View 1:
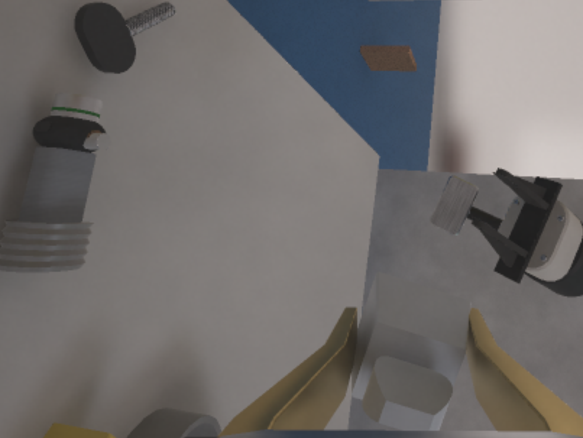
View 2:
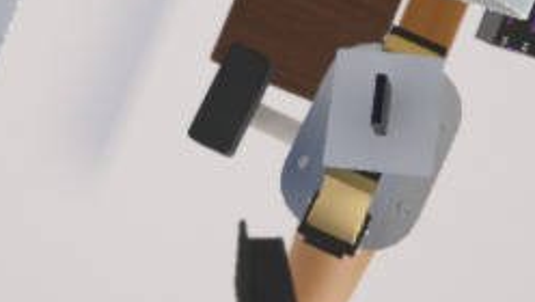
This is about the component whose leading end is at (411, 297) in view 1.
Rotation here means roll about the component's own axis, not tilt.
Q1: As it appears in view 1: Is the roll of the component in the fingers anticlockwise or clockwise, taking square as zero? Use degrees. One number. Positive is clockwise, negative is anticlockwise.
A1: 18

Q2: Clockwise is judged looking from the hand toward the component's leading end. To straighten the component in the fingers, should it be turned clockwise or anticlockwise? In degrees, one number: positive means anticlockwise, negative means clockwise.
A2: 18

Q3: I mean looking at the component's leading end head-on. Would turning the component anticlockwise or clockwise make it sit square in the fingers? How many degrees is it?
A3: Clockwise, 18°
